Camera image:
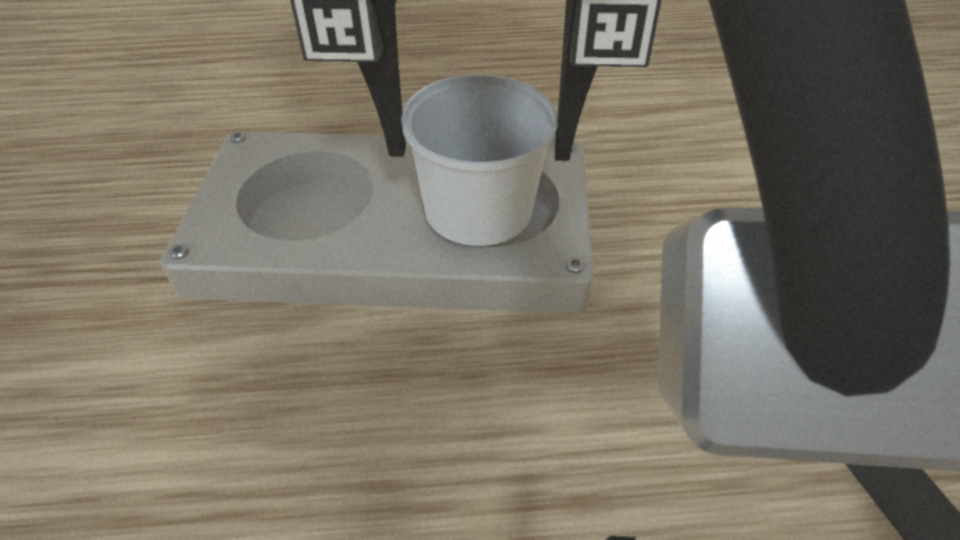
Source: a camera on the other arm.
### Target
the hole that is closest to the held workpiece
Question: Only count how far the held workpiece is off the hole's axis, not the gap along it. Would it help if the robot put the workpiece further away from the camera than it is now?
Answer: Yes
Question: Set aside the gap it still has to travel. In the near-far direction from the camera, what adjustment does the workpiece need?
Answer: Move it farther from the camera.
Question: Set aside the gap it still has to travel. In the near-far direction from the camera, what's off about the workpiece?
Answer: It's too near the camera.
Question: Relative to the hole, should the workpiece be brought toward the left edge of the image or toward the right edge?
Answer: It should be brought toward the right edge.
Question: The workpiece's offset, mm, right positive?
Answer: -4 mm
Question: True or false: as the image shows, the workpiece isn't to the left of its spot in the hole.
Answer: False
